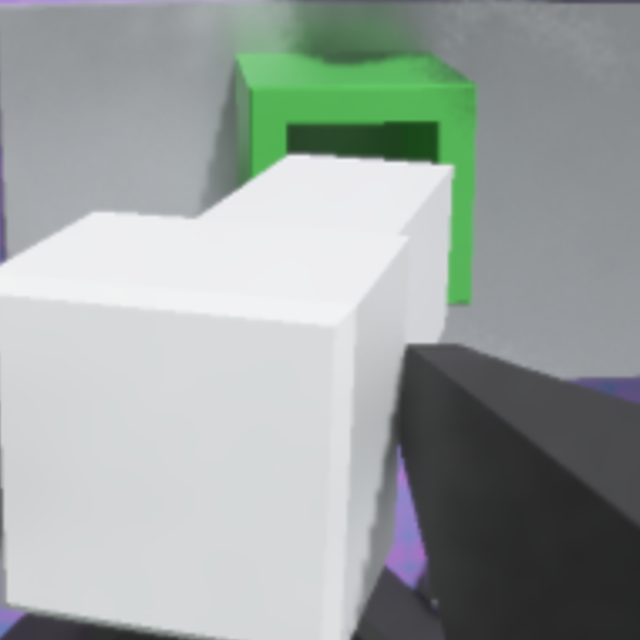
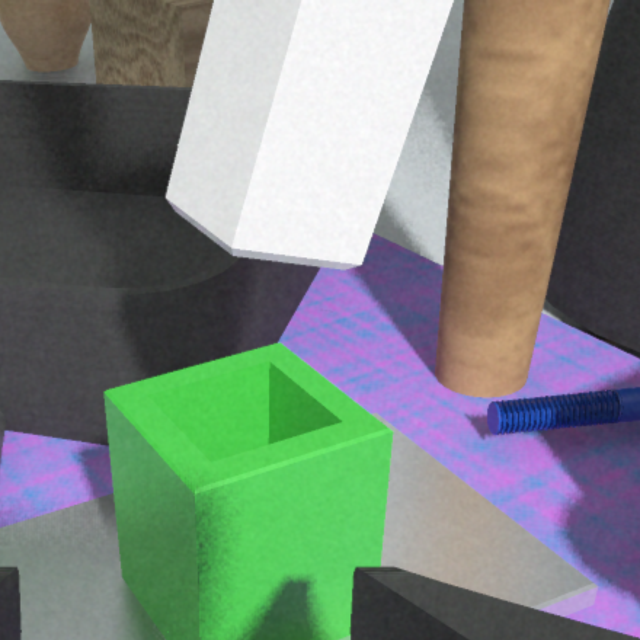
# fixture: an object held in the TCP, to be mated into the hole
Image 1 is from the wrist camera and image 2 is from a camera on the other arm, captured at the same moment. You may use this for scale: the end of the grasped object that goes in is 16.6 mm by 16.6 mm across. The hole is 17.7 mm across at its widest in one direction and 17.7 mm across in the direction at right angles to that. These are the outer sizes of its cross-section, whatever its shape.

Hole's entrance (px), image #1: (363, 198)
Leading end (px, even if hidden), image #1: (370, 238)
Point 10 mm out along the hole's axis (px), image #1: (374, 217)
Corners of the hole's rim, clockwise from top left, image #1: (286, 123), (440, 121), (437, 271), (287, 273)
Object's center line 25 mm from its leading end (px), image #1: (314, 301)
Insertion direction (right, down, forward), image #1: [0.00, -0.29, 0.96]
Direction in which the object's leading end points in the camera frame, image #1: [0.32, -0.27, 0.91]
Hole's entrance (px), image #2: (242, 408)
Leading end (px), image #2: (258, 240)
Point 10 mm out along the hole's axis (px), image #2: (241, 334)
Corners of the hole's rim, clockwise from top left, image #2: (147, 395), (269, 361), (343, 421), (211, 462)
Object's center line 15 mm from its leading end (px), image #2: (300, 99)
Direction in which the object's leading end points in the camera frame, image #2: [-0.24, 0.83, 0.50]
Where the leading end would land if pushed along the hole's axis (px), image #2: (258, 405)
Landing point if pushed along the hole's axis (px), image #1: (346, 194)

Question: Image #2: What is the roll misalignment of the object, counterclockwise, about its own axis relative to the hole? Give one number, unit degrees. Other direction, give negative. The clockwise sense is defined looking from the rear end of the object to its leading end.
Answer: -1

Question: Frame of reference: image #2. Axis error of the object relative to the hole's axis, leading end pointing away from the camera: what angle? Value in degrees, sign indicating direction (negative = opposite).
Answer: -9

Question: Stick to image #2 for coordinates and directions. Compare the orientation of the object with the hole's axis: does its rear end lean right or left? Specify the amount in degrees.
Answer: 17 deg right

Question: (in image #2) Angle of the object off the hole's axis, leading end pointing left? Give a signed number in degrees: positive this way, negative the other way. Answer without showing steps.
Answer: +17
